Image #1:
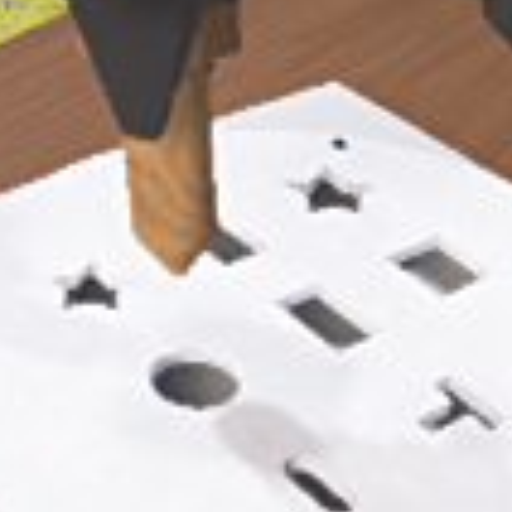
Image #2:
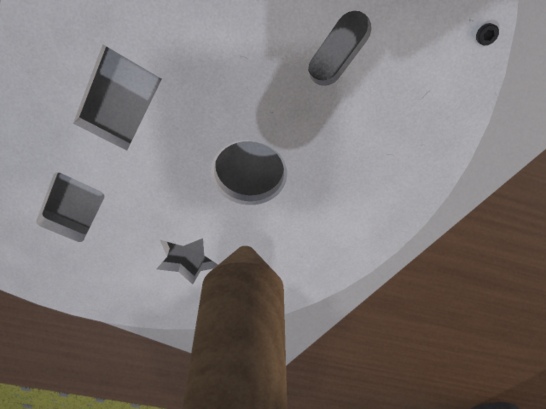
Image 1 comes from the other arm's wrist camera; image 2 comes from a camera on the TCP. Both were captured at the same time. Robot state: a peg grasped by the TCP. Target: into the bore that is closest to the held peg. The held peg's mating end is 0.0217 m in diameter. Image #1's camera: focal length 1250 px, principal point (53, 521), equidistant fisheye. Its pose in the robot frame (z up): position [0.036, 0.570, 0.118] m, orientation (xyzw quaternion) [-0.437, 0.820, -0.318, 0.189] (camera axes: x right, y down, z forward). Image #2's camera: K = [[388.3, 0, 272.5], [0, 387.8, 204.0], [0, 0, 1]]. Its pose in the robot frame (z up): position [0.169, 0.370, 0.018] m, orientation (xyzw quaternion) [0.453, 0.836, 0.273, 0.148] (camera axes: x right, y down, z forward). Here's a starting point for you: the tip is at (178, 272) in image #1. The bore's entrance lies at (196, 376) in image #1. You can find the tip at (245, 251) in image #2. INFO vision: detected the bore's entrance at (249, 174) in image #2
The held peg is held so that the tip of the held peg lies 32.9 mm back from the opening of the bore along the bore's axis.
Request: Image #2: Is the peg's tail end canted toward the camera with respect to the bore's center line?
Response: No
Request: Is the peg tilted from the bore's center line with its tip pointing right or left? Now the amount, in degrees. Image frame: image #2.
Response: Left, 0.8°
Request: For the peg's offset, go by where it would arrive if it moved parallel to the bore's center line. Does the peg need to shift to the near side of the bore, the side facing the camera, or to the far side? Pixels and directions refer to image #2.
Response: near
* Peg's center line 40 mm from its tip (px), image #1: (166, 132)
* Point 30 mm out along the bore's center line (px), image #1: (201, 286)
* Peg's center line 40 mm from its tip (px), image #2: (236, 392)
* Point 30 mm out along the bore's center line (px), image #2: (243, 229)
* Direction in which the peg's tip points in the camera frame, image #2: [0.00, -0.67, 0.74]
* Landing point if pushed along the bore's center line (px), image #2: (250, 188)
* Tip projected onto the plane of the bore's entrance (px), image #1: (174, 372)
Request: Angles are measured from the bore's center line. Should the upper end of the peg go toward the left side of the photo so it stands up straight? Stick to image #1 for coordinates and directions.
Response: No
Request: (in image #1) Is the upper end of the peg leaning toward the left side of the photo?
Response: Yes
